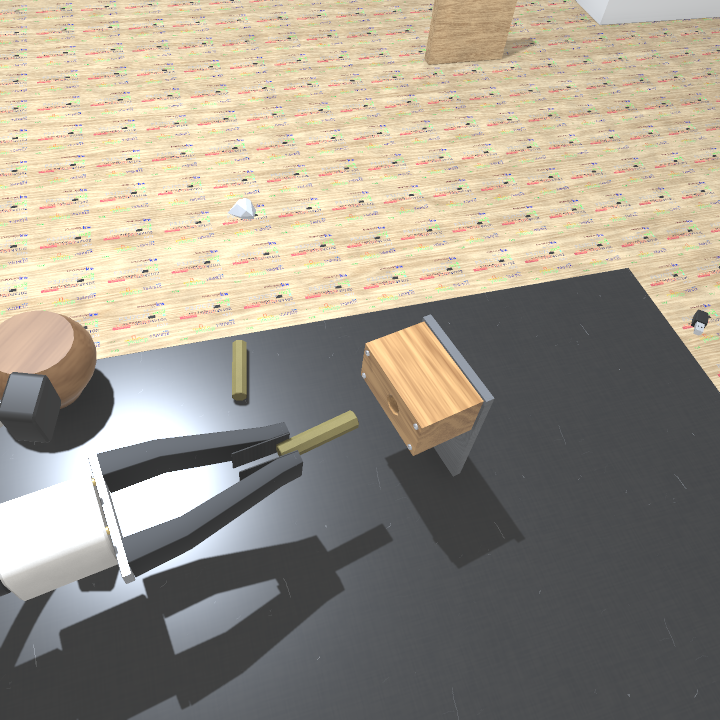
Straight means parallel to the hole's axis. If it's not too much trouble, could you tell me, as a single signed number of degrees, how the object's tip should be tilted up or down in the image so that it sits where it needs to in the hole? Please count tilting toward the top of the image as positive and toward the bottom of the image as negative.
-2°
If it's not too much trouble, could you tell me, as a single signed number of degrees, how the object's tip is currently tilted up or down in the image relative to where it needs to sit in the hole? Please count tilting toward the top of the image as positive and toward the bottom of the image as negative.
+2°
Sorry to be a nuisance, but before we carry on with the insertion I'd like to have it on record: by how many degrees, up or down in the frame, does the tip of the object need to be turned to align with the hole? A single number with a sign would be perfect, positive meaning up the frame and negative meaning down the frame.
-2°
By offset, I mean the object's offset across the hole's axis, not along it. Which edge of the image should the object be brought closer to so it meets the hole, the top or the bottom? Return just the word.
bottom
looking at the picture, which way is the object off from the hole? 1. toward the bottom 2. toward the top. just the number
2
